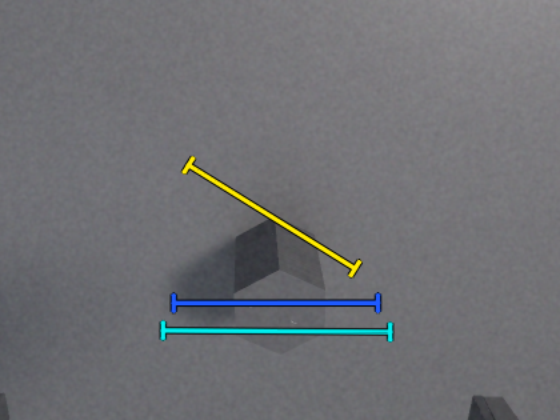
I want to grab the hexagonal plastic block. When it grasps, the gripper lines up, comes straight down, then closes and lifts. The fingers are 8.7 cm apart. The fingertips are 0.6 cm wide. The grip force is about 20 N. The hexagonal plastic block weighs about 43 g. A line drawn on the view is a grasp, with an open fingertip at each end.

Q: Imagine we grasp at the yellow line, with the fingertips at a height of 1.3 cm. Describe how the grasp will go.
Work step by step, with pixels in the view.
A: Open fingertips: (188, 165) and (355, 268)
Way in: clear.
The fingers overlap it by 3.0 cm from their tips.
They only catch its edge, so the first finger pushes it aside.
Answer: A finger catches its edge, and pushes it aside.
